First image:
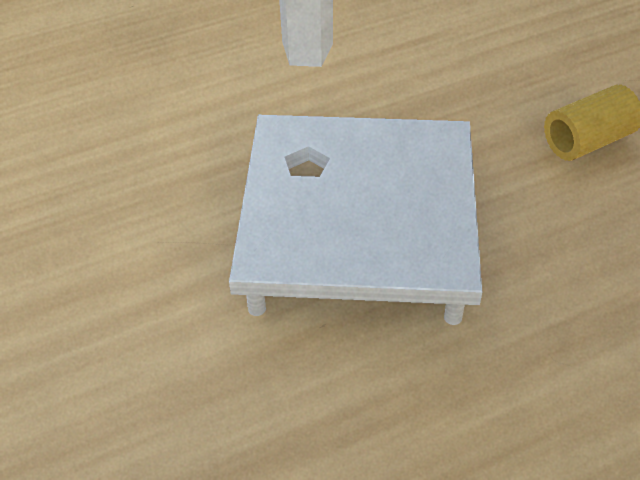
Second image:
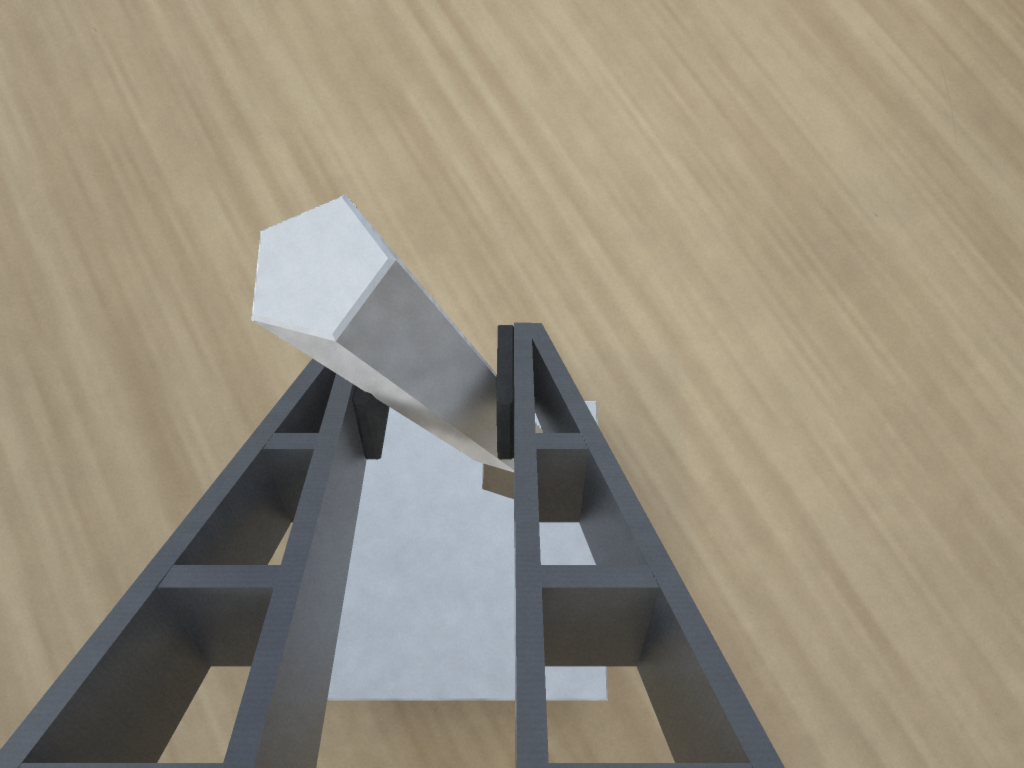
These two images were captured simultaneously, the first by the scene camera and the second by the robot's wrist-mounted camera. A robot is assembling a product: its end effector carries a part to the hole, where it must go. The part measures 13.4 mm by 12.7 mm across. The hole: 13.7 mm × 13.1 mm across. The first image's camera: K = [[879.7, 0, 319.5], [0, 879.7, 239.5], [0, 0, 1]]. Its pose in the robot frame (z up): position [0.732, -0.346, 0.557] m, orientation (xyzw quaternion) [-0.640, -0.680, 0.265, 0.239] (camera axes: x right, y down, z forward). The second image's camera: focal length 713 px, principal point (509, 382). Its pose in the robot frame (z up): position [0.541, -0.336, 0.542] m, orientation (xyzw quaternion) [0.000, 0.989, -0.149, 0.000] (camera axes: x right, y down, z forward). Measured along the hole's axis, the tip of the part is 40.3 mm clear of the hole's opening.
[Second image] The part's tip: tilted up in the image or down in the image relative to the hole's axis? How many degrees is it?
up, 1°
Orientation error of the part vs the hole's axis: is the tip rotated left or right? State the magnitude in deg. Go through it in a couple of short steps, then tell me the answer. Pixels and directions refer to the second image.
Tip at (506, 437)
50 mm back along its center line: (407, 348)
If it were straight, that would be at (505, 337)
The difference has a component of 98.5 px left
At about 8.97 px/mm, that's 98.5 / 8.97 = 11.0 mm
Its tail end leans asin(11.0 / 50) = 13° that way, so its tip points right
=> right, 13°
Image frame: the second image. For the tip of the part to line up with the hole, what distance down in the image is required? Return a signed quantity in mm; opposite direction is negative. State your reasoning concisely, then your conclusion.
Tip at (506, 437), hole at (507, 470)
Gap along the axis ≈ 40.3 mm
Pushed straight in, it lands at (507, 475)
Its miss has a component of 4.8 px down in the image
Scale that way ≈ 4.28 px/mm
Offset = 4.8 / 4.28 = 1.1 mm
=> -1.1
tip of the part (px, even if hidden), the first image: (307, 50)
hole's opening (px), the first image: (306, 162)
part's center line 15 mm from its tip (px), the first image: (305, 9)
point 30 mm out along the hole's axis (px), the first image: (303, 81)
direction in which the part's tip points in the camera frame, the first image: [0.01, 0.49, 0.87]
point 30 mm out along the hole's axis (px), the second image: (507, 443)
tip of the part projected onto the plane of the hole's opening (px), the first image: (310, 162)
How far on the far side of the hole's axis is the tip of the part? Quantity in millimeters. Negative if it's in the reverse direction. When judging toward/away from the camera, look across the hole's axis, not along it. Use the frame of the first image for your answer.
-0.1
